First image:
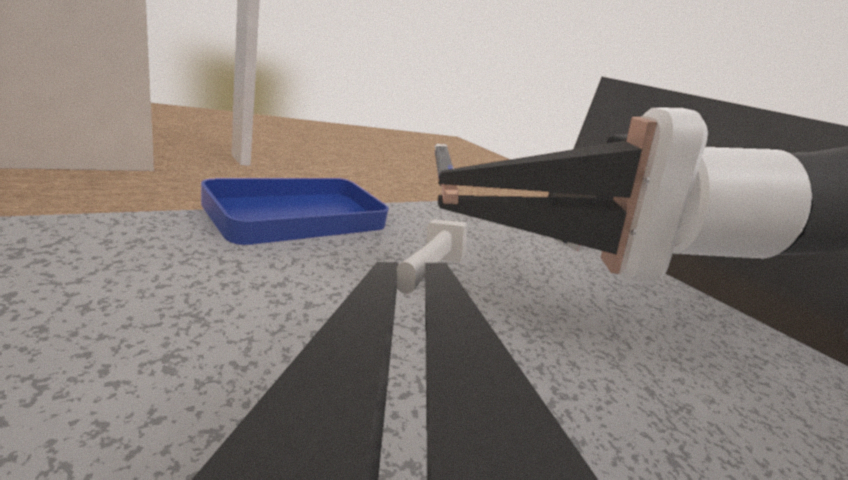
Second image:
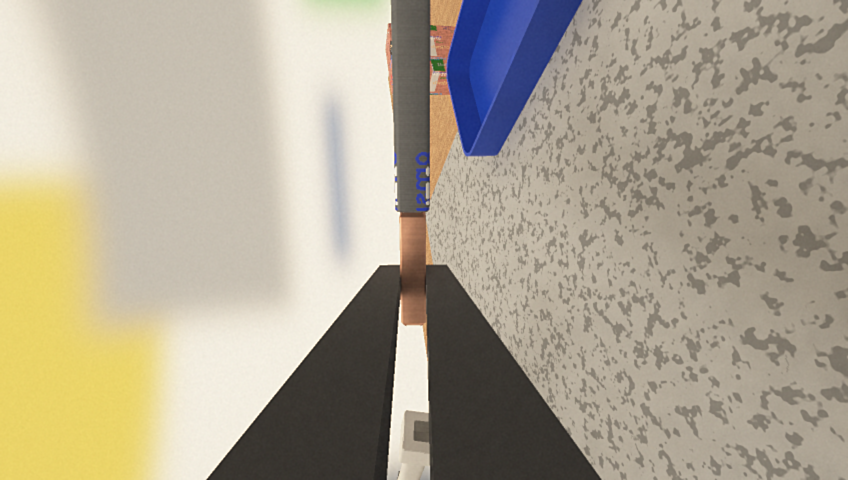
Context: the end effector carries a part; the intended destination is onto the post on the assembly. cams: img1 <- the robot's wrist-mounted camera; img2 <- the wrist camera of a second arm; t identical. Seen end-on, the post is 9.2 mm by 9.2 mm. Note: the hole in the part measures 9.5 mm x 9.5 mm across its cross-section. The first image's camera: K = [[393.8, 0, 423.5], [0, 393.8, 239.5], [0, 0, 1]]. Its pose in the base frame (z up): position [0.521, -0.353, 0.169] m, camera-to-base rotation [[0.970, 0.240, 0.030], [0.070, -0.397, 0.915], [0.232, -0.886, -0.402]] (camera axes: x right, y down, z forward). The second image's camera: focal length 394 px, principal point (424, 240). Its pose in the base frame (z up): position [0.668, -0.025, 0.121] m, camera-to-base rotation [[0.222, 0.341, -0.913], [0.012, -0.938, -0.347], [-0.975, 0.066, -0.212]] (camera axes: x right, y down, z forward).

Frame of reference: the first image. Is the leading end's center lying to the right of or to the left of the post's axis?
left

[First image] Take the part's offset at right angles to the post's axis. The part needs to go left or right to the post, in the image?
Right

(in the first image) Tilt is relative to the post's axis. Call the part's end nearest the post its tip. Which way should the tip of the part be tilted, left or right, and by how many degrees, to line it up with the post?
Left, 14 degrees

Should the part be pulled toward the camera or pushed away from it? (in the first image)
pulled

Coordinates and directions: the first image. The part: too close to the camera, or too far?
Too far

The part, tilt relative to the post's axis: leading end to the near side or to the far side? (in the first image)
far side

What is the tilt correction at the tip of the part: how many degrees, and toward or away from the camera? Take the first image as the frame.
14° toward the camera
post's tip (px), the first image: (451, 197)
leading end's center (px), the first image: (448, 238)
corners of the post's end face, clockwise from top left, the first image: (445, 192), (457, 192), (456, 203), (445, 203)
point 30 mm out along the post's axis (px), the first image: (454, 214)
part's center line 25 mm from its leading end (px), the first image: (436, 249)
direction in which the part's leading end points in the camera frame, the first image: [0.29, -0.21, 0.93]
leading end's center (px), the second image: (424, 431)
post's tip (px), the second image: (413, 322)
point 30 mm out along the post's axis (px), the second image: (414, 388)
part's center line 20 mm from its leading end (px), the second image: (416, 455)
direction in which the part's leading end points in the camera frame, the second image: [0.18, -0.82, -0.54]
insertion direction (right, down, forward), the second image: [0.00, -0.96, -0.28]
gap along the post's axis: 55.2 mm
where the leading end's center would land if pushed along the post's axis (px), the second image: (424, 316)
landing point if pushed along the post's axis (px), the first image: (443, 203)

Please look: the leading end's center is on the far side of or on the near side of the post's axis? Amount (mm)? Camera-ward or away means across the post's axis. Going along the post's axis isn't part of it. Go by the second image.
far side, 4.8 mm

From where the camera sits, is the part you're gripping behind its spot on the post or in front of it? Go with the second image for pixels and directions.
Behind

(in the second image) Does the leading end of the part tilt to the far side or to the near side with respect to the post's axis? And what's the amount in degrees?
near side, 17°

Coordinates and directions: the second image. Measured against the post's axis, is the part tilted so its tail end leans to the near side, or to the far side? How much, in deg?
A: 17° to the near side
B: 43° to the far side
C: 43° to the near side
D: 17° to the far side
D
